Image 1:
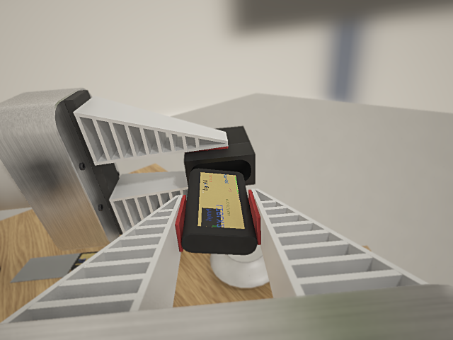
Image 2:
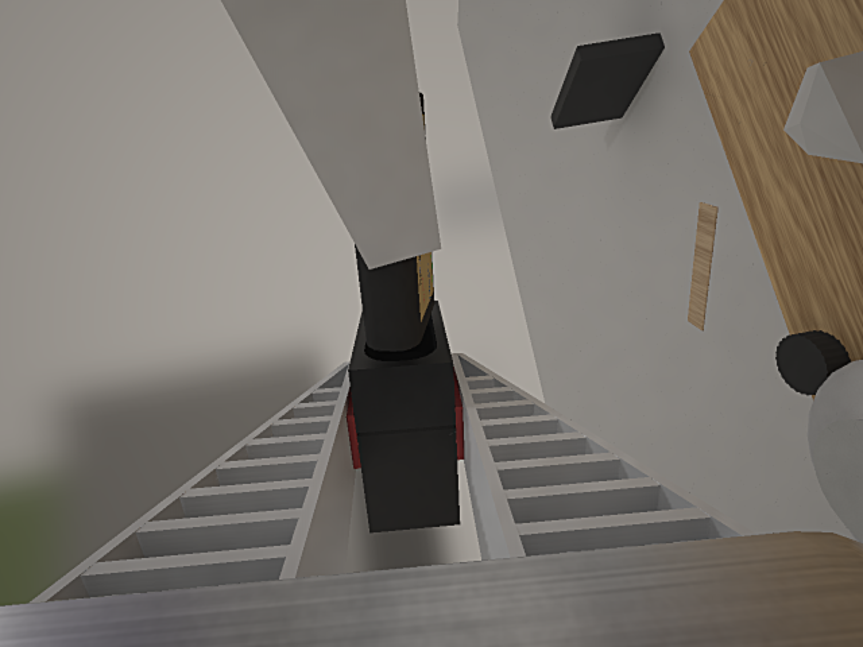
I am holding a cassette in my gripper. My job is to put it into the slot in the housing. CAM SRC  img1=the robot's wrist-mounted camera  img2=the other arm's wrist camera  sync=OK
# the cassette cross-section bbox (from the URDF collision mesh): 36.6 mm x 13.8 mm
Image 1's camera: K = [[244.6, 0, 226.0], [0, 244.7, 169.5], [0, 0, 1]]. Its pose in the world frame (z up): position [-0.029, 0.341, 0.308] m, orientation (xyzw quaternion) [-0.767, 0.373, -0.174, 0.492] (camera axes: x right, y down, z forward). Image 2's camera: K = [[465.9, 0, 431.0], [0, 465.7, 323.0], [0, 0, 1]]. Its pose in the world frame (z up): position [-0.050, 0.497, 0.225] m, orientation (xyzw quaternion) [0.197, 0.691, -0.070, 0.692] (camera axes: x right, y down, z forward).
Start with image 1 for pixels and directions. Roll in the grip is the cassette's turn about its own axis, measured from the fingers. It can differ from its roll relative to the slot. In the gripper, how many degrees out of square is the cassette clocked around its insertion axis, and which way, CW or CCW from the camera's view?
12° CW
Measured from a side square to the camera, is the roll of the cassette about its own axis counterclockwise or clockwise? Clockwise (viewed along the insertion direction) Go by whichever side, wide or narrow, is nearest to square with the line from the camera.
Clockwise
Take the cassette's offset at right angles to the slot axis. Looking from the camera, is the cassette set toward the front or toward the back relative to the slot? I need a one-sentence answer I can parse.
It is set toward the back.
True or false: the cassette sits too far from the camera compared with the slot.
True
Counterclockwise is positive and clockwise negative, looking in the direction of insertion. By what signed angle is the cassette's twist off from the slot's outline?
-12°
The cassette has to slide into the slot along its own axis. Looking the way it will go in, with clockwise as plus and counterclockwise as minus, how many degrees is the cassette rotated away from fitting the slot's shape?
+12°
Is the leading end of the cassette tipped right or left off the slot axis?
Right
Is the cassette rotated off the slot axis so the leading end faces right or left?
Right
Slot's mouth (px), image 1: [221, 173]
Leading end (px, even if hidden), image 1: [216, 178]
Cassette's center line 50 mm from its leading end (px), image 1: [219, 234]
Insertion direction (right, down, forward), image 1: [-0.10, -0.53, 0.84]
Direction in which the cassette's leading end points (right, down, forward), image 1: [-0.06, -0.54, 0.84]
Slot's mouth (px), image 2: [400, 329]
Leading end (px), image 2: [403, 322]
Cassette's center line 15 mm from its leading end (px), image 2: [399, 269]
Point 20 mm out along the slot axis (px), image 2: [394, 260]
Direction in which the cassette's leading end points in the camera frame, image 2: [0.05, 0.92, 0.40]
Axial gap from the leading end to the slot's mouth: 3.4 mm
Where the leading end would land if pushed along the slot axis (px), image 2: [404, 333]
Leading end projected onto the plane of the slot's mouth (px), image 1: [216, 175]
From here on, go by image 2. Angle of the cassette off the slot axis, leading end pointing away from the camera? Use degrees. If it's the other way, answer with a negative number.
+2
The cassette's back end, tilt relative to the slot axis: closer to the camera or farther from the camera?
Closer
